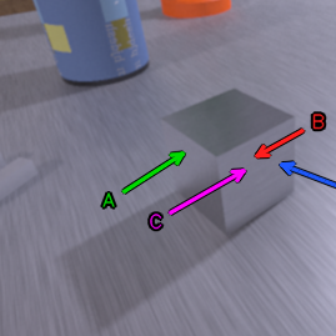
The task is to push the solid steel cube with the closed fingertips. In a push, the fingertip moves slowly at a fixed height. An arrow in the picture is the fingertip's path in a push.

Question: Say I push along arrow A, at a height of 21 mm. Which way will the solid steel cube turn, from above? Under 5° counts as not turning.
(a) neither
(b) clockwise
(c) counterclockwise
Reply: b
